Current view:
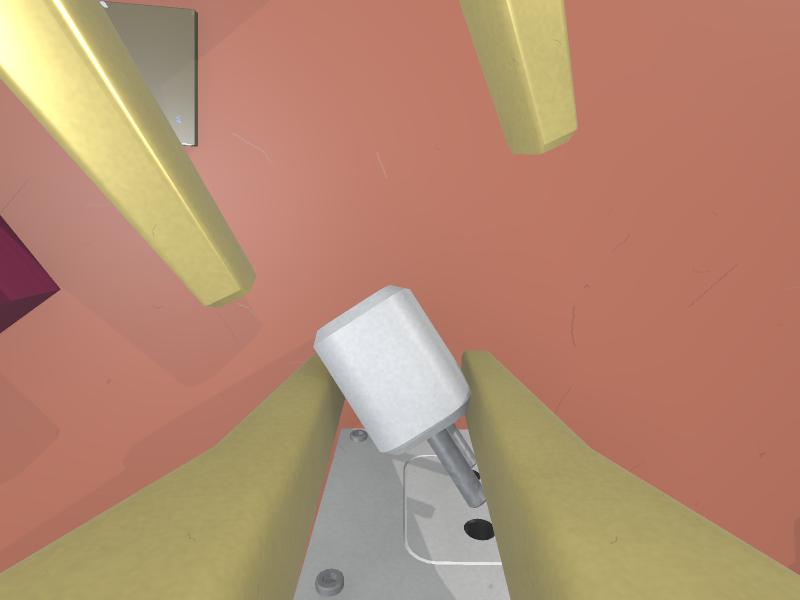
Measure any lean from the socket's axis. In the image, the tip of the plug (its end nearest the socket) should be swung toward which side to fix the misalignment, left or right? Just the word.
left

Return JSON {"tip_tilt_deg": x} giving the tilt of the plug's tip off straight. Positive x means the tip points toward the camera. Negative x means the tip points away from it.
{"tip_tilt_deg": 6}

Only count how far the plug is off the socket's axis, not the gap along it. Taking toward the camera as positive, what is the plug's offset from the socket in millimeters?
1.1 mm
